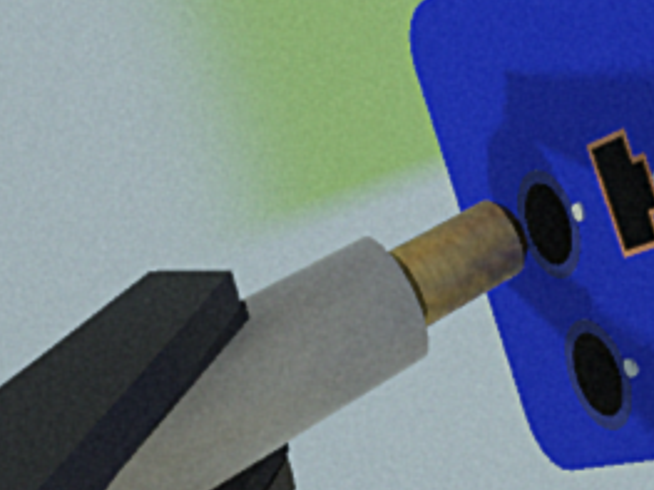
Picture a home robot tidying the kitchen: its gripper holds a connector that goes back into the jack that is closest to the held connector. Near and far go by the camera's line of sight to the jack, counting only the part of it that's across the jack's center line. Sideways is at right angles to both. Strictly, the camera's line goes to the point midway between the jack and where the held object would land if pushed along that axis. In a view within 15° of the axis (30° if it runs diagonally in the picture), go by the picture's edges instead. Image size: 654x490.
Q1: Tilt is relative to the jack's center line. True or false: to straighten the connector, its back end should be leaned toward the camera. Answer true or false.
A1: true
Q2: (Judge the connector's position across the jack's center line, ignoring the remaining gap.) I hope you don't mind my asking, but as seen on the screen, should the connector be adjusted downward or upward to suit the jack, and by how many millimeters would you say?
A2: Downward, 0.9 mm
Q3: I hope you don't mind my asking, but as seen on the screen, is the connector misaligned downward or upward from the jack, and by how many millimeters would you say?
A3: Upward, 0.9 mm
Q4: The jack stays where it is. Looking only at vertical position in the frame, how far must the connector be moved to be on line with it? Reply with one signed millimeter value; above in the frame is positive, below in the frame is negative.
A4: -0.9 mm
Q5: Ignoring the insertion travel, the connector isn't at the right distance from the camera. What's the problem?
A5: It's too far from the camera.
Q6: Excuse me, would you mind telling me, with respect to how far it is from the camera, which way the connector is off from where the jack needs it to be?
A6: Too far from the camera
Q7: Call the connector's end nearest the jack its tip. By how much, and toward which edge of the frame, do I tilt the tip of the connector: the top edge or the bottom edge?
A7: 7.9° toward the bottom edge
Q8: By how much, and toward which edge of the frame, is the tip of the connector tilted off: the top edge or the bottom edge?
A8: 7.9° toward the top edge
